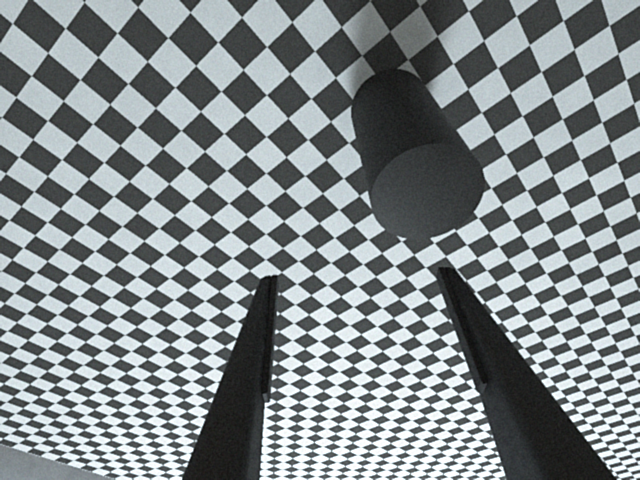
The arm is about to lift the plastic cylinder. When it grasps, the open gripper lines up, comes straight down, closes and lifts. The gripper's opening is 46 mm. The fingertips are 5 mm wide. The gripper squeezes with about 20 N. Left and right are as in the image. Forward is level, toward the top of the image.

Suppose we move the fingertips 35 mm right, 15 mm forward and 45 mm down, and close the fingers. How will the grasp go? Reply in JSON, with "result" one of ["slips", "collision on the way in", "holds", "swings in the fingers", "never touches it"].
{"result": "collision on the way in"}

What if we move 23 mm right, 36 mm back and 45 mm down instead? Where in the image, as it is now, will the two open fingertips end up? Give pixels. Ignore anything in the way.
(342, 262) and (447, 258)

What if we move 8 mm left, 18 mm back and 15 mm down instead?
(261, 284) and (393, 278)
